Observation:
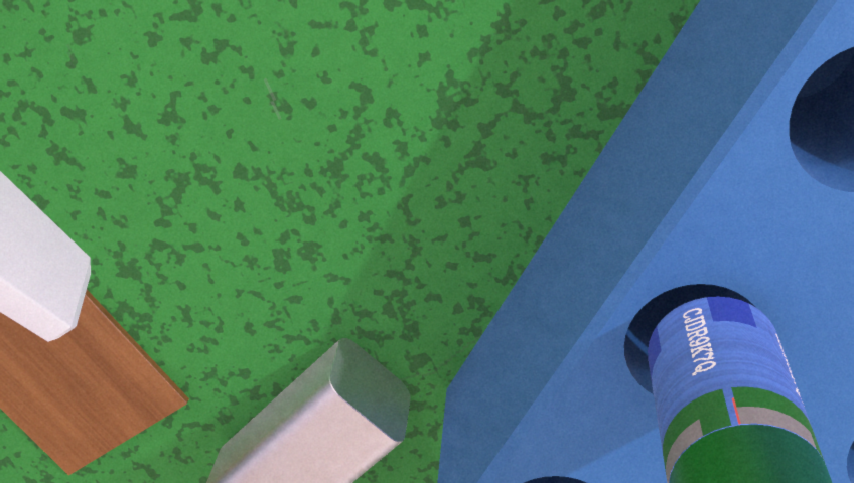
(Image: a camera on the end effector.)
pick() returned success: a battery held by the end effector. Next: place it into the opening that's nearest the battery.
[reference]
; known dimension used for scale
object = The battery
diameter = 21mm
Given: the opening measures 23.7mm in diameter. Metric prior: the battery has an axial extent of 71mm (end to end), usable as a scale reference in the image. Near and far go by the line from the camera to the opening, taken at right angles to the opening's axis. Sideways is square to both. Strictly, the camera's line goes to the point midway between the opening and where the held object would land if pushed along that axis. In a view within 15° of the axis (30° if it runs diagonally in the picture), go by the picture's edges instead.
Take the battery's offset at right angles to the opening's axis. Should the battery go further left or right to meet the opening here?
left

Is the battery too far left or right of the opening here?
right

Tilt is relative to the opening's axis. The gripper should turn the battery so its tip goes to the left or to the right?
So the tip goes to the left.
